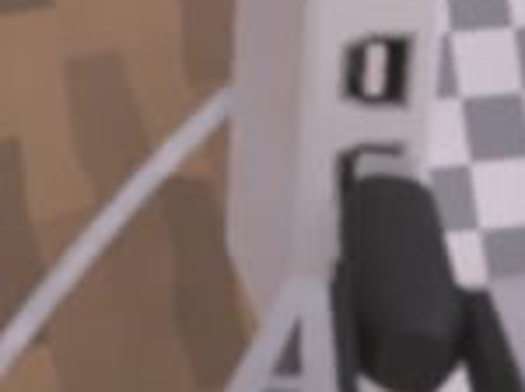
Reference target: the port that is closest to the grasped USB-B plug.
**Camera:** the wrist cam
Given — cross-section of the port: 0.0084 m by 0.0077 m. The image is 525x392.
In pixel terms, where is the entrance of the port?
(368, 179)

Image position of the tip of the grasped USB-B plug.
(381, 183)

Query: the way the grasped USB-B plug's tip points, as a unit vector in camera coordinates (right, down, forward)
[0.00, -0.34, 0.94]

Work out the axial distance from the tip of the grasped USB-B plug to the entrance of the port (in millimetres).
5.8 mm

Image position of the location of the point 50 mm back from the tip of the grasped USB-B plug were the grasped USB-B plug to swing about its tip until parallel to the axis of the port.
(509, 361)

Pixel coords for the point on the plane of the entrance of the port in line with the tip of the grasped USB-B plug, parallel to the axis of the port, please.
(370, 168)

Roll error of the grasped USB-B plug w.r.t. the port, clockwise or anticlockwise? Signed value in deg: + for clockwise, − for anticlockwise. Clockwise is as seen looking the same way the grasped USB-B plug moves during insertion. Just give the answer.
5

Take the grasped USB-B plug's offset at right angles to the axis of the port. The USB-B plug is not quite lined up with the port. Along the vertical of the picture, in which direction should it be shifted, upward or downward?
Downward

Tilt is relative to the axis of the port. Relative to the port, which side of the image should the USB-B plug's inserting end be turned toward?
Left

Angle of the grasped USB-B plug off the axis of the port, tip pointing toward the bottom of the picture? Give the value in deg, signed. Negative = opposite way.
1
